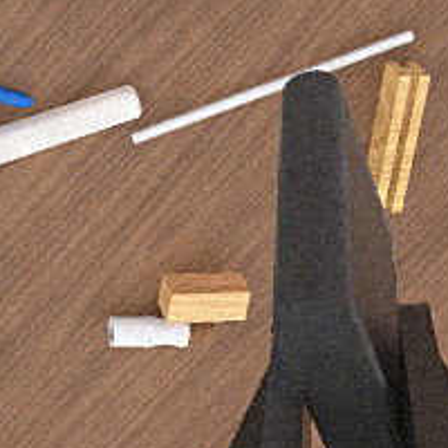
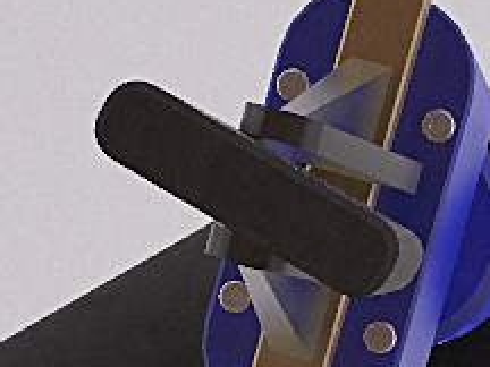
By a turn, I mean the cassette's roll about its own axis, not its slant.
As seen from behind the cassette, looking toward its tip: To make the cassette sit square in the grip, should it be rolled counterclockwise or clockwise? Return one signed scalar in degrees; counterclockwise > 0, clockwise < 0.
-15
